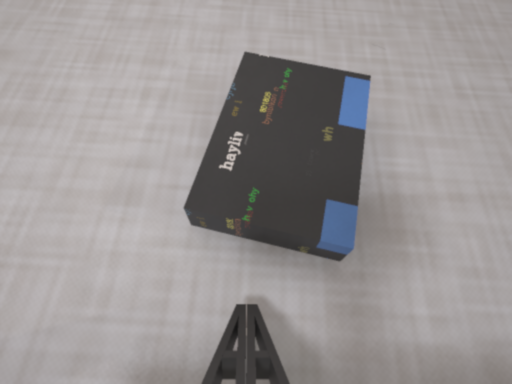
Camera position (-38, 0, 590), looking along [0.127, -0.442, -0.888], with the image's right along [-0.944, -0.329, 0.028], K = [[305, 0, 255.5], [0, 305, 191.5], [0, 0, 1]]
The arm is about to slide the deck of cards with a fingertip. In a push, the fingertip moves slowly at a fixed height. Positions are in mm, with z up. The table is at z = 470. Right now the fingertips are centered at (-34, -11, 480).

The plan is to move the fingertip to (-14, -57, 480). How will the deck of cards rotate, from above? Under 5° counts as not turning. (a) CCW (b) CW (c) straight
b
